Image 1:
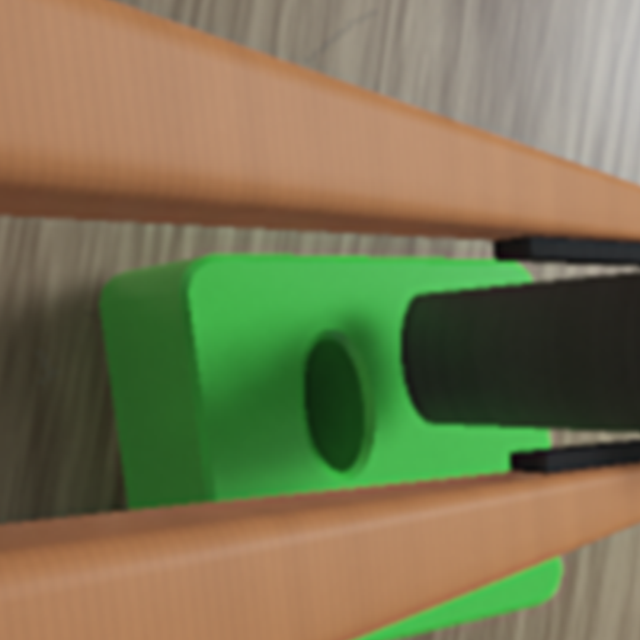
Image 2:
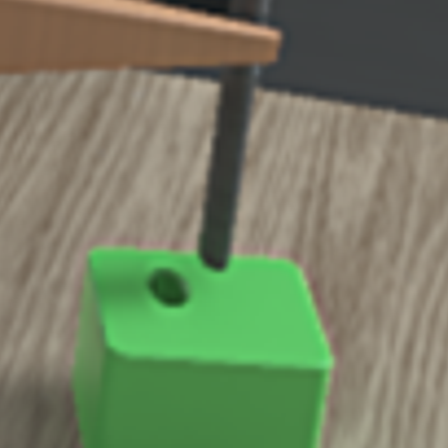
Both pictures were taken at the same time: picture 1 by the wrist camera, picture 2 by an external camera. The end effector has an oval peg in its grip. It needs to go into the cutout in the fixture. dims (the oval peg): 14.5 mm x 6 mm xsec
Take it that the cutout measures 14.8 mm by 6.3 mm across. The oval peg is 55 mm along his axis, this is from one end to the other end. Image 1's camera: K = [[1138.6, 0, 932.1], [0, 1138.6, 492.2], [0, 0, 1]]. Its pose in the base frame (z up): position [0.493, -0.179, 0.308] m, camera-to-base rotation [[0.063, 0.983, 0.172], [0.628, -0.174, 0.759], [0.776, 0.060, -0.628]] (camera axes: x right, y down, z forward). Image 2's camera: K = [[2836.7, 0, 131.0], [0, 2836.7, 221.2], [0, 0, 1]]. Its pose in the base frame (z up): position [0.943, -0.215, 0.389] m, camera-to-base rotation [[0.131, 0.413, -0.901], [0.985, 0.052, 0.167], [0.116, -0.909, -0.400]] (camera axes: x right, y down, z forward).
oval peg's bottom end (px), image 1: (427, 359)
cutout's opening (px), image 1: (338, 405)
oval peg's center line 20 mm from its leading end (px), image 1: (527, 356)
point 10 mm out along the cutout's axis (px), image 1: (381, 406)
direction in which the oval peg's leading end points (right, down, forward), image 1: [-0.78, -0.06, 0.63]
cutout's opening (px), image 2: (168, 287)
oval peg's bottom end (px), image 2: (213, 254)
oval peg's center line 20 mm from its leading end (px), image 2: (228, 150)
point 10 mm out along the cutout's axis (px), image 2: (175, 235)
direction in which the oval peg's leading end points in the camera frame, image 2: [-0.12, 0.91, 0.40]
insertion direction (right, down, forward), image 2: [-0.12, 0.91, 0.40]
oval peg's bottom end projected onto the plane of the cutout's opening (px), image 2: (210, 279)
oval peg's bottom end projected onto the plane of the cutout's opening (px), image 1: (406, 359)

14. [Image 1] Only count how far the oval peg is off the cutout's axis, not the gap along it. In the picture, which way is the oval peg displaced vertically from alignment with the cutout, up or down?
Up

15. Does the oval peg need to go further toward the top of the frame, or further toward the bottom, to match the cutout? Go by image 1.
Further toward the bottom

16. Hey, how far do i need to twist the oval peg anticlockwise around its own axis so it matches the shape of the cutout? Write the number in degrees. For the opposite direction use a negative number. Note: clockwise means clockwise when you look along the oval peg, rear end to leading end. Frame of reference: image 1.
1

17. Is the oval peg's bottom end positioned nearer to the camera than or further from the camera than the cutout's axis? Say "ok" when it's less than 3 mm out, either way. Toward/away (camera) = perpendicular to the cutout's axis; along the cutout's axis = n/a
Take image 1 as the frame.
further

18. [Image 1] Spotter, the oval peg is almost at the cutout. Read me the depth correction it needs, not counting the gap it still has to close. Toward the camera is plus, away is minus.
+7.6 mm
